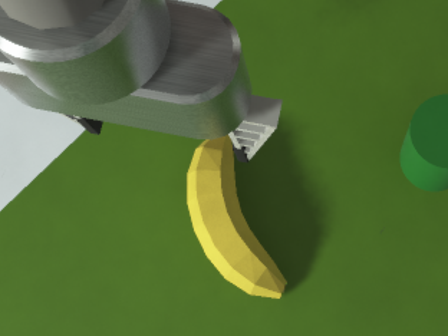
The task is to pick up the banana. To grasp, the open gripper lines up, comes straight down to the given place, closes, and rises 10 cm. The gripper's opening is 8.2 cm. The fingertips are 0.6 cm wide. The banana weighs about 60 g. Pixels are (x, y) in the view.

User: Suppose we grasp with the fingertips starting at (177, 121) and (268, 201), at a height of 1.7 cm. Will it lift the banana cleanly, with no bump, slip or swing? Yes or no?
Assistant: No
